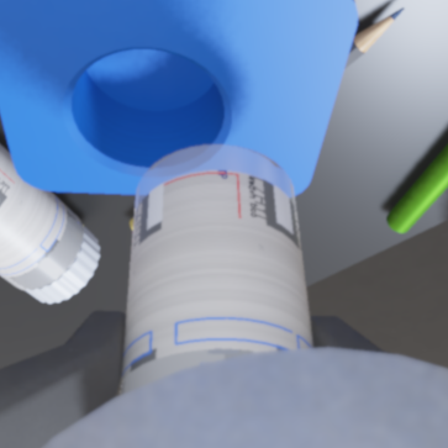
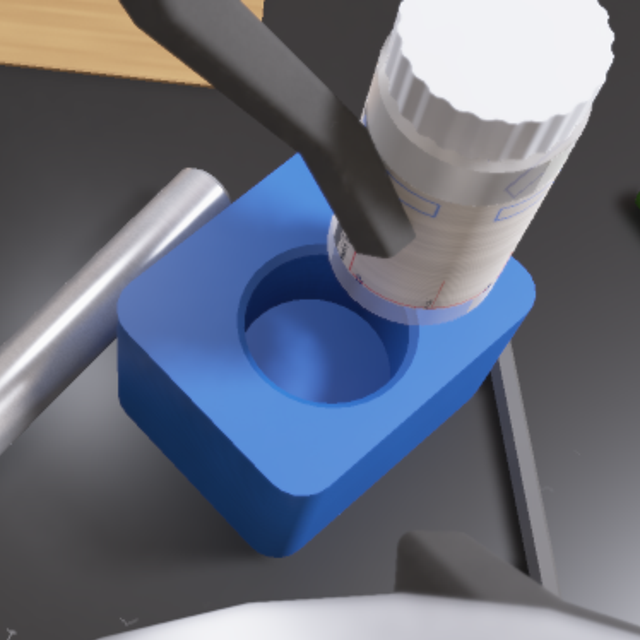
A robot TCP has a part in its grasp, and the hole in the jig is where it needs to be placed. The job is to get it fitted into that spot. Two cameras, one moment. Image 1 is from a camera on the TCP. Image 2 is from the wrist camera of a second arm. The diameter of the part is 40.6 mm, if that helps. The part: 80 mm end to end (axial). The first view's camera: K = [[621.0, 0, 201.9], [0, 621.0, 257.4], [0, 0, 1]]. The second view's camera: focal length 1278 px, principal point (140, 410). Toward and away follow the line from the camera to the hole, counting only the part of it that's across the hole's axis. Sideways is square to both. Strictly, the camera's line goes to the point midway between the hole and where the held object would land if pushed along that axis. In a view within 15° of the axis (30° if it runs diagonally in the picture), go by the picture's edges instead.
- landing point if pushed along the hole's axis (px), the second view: (393, 295)
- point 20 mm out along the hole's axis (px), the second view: (340, 286)
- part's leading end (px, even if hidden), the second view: (411, 251)
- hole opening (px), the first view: (148, 119)
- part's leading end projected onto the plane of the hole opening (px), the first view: (213, 136)
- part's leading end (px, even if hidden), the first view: (214, 196)
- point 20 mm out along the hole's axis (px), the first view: (144, 173)
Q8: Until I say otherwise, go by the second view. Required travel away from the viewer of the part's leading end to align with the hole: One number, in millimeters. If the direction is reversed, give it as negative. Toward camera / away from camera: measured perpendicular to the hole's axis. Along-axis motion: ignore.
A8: -14.0
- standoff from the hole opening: 22.3 mm
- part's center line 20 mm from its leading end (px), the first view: (216, 259)
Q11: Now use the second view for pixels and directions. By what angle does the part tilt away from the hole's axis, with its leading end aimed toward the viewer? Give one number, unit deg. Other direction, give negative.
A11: 0
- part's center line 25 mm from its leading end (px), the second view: (435, 195)
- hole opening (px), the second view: (327, 323)
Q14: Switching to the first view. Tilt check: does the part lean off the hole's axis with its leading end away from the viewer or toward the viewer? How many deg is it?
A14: 0 deg
